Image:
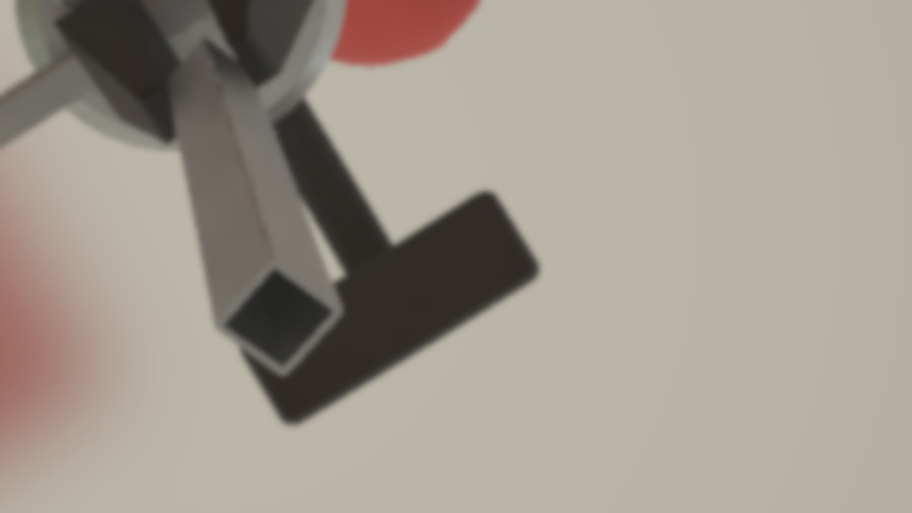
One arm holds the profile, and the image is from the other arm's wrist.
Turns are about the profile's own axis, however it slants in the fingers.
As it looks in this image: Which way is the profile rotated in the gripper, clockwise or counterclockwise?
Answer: Counterclockwise
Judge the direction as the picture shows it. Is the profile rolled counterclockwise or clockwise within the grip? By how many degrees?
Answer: Counterclockwise, 19 degrees
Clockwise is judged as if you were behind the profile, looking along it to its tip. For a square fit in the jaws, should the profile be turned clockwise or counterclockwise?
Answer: Counterclockwise
